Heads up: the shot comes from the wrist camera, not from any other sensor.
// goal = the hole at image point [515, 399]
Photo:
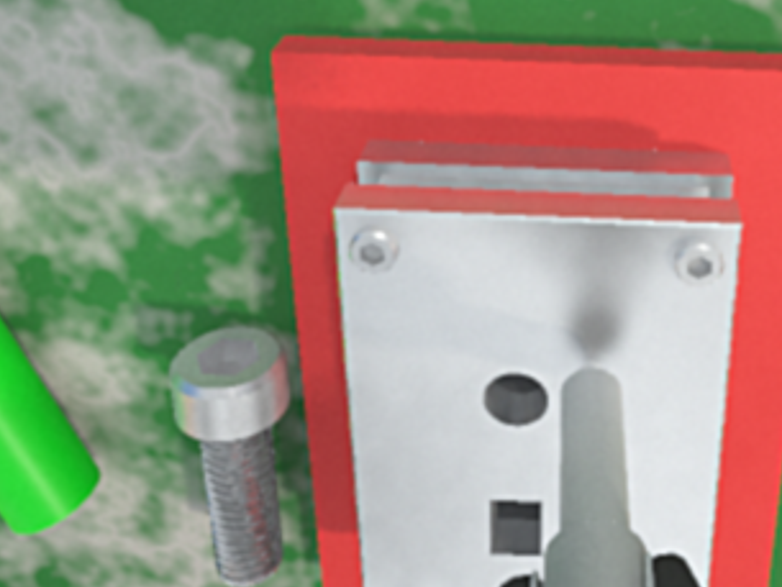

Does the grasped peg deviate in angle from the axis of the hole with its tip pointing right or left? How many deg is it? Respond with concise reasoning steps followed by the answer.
Tip at (590, 366)
30 mm back along its center line: (595, 544)
If it were straight, that would be at (581, 533)
The difference has a component of 15.0 px right
At about 8.67 px/mm, that's 15.0 / 8.67 = 1.7 mm
Its tail end leans asin(1.7 / 30) = 3° that way, so its tip points left
So: left, 3 degrees

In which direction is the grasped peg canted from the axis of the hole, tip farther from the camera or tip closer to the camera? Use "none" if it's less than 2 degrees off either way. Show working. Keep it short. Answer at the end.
Tip at (590, 366)
30 mm back along its center line: (595, 544)
If it were straight, that would be at (581, 533)
The difference has a component of 10.3 px farther from the camera
At about 6.54 px/mm, that's 10.3 / 6.54 = 1.6 mm
Its tail end leans asin(1.6 / 30) = 3° that way, so its tip points closer to the camera
So: closer

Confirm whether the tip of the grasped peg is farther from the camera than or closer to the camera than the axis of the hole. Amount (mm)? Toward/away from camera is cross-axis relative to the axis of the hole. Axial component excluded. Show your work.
Tip at (590, 366), hole at (515, 399)
Gap along the axis ≈ 1.6 mm
Pushed straight in, it lands at (591, 359)
Its miss has a component of 47.9 px closer to the camera
Scale that way ≈ 5.62 px/mm
Offset = 47.9 / 5.62 = 8.5 mm
So: closer, 8.5 mm

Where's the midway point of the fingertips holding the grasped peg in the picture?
(596, 577)

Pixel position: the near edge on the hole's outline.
(518, 373)

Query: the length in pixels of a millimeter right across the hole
6.9

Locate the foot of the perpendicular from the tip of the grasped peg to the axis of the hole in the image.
(514, 407)
